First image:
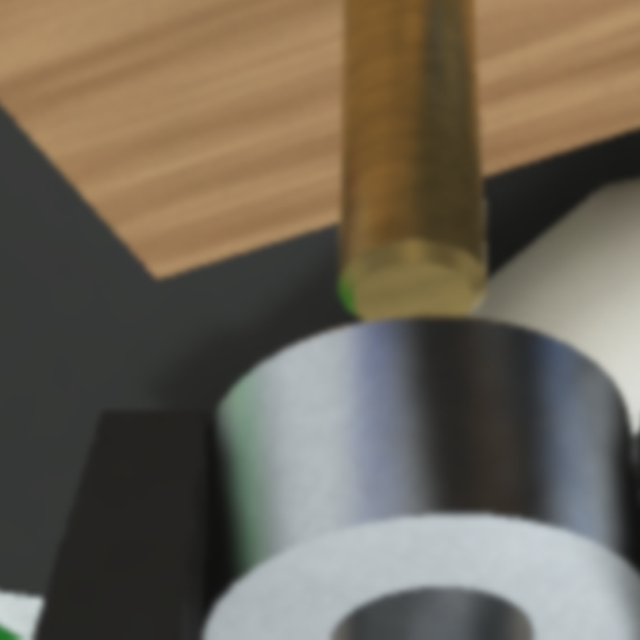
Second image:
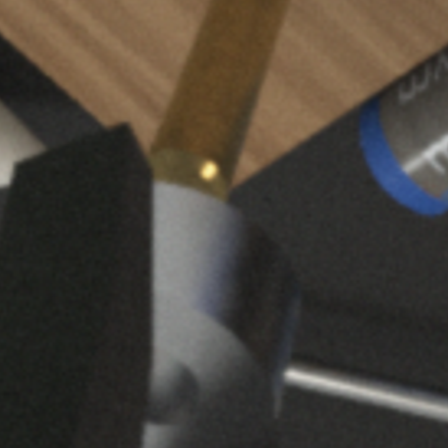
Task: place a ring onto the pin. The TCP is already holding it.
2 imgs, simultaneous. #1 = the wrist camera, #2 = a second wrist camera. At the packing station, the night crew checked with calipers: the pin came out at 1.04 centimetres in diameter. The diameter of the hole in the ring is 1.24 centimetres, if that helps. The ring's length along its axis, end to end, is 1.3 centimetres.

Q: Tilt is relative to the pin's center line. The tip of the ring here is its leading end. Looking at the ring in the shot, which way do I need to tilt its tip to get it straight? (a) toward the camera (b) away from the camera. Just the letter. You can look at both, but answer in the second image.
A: b
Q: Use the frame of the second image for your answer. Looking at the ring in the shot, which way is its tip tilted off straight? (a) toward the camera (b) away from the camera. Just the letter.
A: a
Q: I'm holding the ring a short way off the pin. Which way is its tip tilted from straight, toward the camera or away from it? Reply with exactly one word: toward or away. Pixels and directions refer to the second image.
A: toward
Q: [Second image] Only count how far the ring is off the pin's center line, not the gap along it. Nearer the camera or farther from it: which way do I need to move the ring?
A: Farther from it.
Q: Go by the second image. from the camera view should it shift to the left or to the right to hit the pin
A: to the left
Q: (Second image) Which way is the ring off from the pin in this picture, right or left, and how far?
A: Right, 2.4 mm
